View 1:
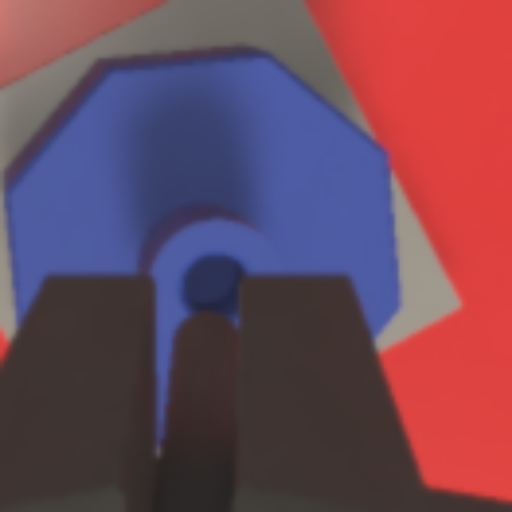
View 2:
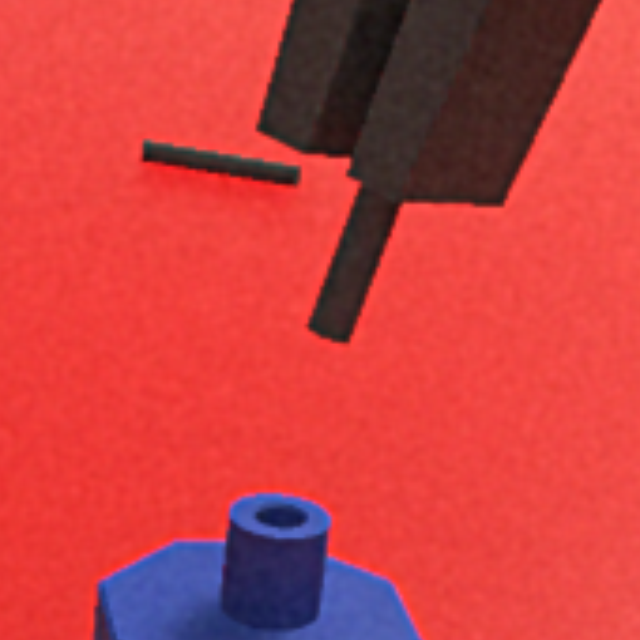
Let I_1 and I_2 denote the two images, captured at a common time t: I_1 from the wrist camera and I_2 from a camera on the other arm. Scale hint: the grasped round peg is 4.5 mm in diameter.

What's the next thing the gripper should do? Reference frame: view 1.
Tilt the grasped round peg's back end 8 deg to the right and 12 deg toward the top of the picture, pivoting on its tip. Move the grasped round peg 3.1 mm to the right. Then push it straight in.
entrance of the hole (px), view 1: x=216, y=287
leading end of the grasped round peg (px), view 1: x=207, y=343
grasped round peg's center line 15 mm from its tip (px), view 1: x=200, y=449
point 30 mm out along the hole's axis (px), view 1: x=280, y=373
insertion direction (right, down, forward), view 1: [-0.15, -0.05, 0.99]
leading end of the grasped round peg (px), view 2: x=328, y=334
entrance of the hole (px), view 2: x=280, y=515
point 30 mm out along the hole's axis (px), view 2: x=312, y=225
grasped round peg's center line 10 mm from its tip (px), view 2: x=364, y=236
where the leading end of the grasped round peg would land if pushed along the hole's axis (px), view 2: x=305, y=525
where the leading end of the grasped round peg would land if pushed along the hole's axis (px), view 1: x=174, y=289
